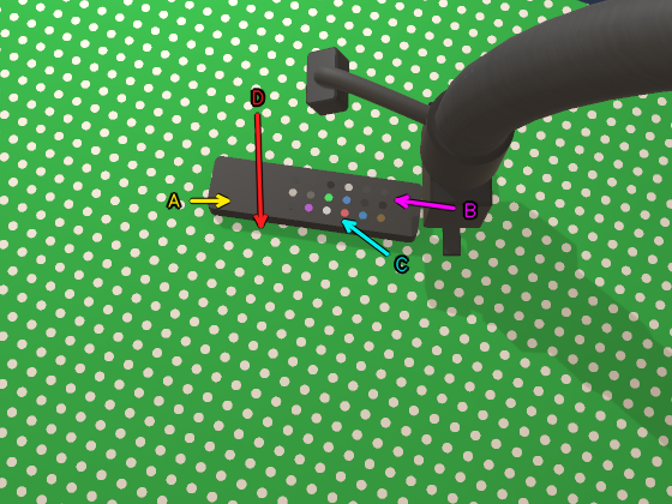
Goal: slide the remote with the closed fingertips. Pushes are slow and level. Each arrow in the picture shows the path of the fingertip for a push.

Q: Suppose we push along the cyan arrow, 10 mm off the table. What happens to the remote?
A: It slides, and turns counterclockwise by about 10° (seen from above).
